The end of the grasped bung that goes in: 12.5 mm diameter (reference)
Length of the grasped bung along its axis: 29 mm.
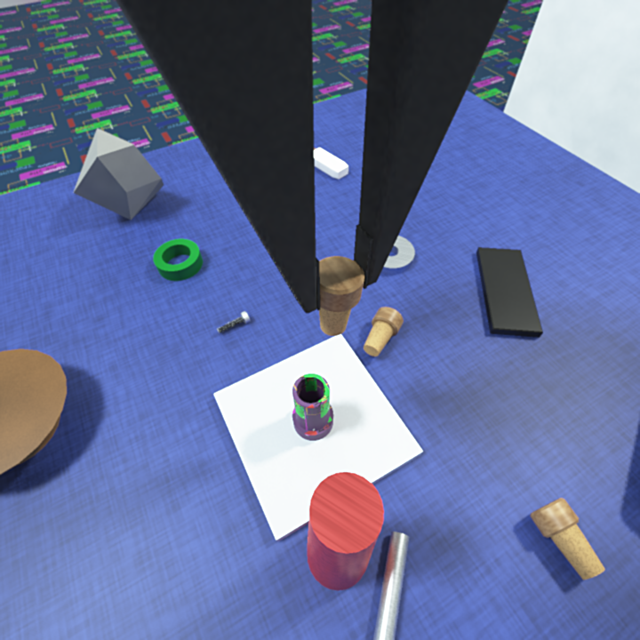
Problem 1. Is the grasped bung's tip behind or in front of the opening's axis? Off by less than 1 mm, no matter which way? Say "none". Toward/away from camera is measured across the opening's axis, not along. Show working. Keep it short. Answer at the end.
Leading end at (333, 325), opening at (311, 389)
Gap along the axis ≈ 40.1 mm
Pushed straight in, it lands at (332, 374)
Its miss has a component of 15.0 px away from the viewer
Scale that way ≈ 1.94 px/mm
Offset = 15.0 / 1.94 = 7.7 mm
Answer: Behind
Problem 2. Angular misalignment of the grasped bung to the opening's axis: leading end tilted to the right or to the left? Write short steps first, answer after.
Leading end at (333, 325)
20 mm back along its center line: (336, 291)
If it were straight, that would be at (333, 292)
The difference has a component of 2.5 px to the right
At about 2.87 px/mm, that's 2.5 / 2.87 = 0.9 mm
Its upper end leans asin(0.9 / 20) = 3° that way, so its leading end points to the left
Answer: Left
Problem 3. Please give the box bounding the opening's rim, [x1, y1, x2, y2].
[296, 376, 325, 403]
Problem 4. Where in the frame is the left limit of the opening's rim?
(296, 390)
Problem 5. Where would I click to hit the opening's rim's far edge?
(310, 376)
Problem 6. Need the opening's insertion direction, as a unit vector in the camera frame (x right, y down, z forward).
[0.01, 0.58, 0.81]
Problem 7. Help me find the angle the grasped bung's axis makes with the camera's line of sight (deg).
37
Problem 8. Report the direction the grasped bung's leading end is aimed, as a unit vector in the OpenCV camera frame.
[-0.03, 0.60, 0.80]
